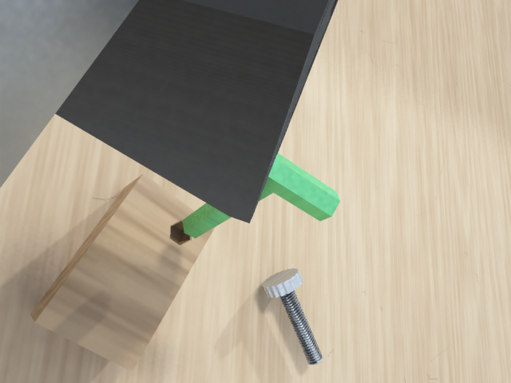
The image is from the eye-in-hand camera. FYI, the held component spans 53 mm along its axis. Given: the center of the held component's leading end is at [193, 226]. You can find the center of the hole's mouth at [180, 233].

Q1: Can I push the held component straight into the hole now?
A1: No. Swing the held component's rear end 9.1° toward the bottom of the picture and 2.4° nearer to the camera, pivoting on its tip. Twist it 6.1° clockwise, as seen from its rear end. Shift the held component 0.13 cm toward the bottom of the picture and 0.19 cm further from the camera. Then guide it straight in.

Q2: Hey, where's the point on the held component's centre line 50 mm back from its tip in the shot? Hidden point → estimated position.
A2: [278, 170]

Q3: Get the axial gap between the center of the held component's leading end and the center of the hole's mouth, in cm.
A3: 1.62 cm

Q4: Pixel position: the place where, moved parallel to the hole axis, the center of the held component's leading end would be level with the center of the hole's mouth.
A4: [175, 230]
